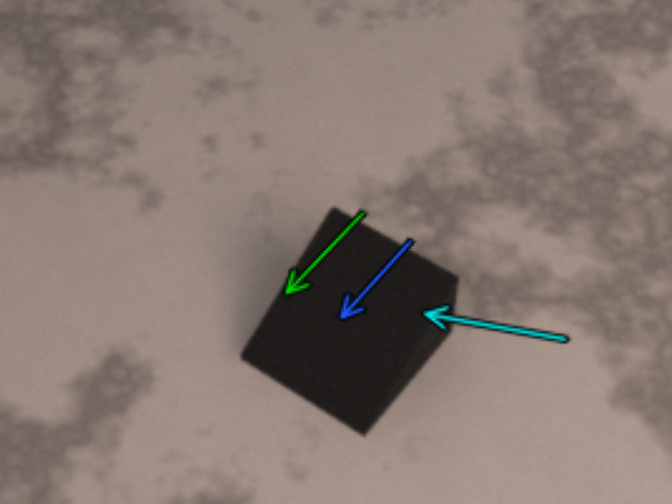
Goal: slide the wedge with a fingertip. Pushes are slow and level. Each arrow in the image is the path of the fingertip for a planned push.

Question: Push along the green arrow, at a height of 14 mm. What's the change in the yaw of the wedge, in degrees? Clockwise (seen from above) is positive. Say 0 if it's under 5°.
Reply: -46
